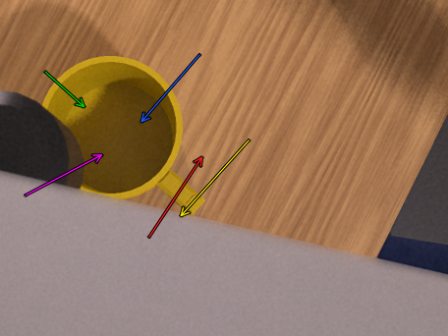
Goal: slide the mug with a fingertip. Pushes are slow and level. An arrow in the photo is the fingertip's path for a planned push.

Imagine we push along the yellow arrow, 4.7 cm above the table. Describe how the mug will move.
It slides, and turns clockwise by about 20° (seen from above).
